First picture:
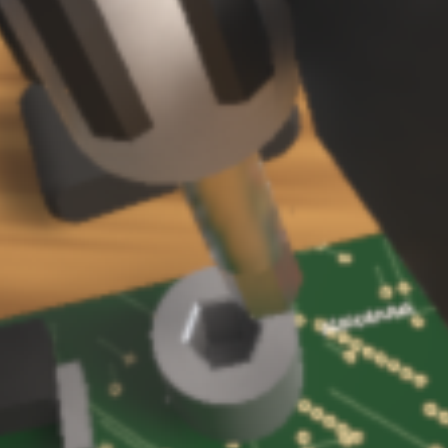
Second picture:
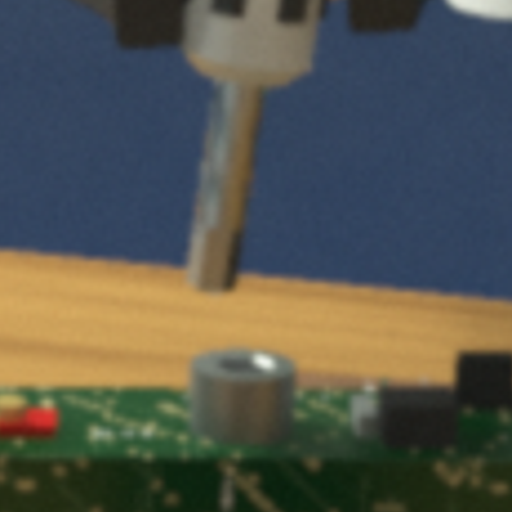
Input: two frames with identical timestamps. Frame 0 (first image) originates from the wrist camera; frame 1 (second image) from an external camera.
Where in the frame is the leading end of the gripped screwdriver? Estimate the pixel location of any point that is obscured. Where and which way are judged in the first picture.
(266, 287)
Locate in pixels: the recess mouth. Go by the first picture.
(223, 331)
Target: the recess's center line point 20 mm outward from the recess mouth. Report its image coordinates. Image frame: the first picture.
(200, 232)
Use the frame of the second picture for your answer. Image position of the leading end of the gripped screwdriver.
(210, 288)
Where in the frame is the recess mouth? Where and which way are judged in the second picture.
(243, 364)
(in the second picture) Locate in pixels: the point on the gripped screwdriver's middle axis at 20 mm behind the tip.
(230, 157)
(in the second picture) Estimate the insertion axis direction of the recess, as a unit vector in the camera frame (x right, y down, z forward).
[-0.05, 0.96, 0.27]
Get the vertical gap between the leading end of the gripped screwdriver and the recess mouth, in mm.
11
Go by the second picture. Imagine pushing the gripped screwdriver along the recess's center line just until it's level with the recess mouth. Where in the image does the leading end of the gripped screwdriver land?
(208, 359)
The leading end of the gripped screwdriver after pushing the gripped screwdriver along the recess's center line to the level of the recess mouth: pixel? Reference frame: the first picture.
(274, 338)
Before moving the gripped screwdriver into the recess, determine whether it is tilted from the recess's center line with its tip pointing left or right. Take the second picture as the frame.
left
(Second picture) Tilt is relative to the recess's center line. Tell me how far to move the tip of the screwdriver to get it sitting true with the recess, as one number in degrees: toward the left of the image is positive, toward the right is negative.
-6°
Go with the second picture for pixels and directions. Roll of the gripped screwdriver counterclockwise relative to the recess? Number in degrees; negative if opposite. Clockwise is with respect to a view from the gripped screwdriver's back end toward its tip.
-6
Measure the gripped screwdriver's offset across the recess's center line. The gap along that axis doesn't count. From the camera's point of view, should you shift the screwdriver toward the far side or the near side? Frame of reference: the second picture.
The near side
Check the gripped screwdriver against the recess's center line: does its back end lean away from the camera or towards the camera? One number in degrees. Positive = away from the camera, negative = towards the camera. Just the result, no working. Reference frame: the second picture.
1
